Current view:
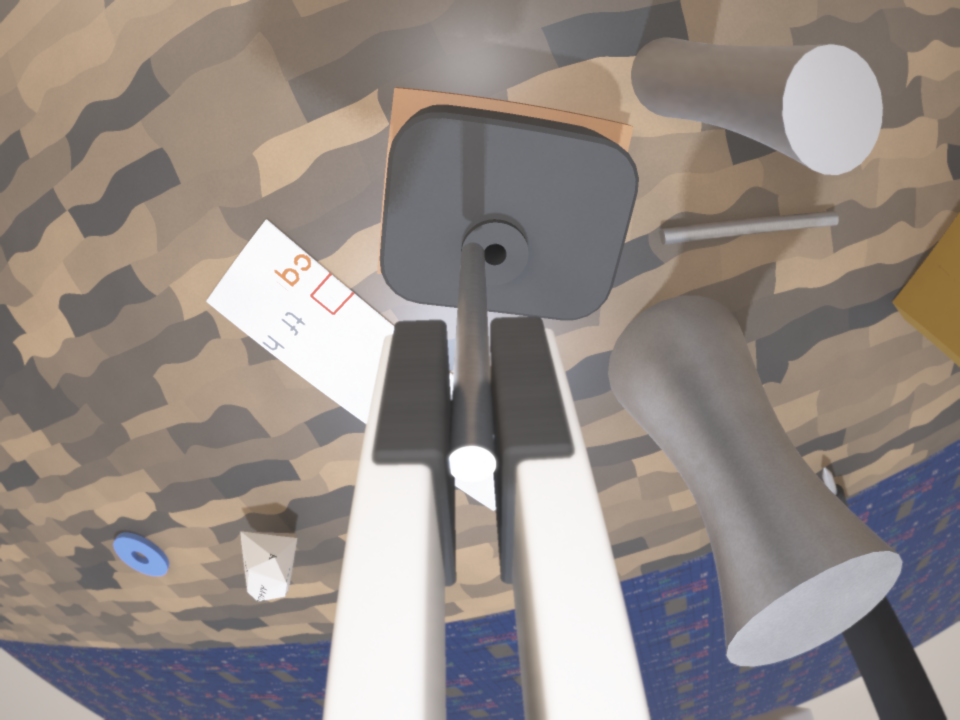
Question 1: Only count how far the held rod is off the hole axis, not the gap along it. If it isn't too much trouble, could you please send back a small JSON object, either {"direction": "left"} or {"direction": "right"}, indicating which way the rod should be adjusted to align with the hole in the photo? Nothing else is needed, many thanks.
{"direction": "right"}
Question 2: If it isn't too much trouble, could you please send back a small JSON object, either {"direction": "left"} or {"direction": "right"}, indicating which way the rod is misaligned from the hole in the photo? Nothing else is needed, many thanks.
{"direction": "left"}
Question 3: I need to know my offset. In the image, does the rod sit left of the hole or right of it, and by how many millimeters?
Left of it, 5.3 mm
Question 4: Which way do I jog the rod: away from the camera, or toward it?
away
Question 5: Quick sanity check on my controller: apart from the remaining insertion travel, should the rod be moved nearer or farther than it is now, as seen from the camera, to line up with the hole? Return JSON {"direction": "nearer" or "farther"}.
{"direction": "farther"}
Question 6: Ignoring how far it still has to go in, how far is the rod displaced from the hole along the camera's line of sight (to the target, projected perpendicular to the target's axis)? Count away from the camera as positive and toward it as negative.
-4.2 mm
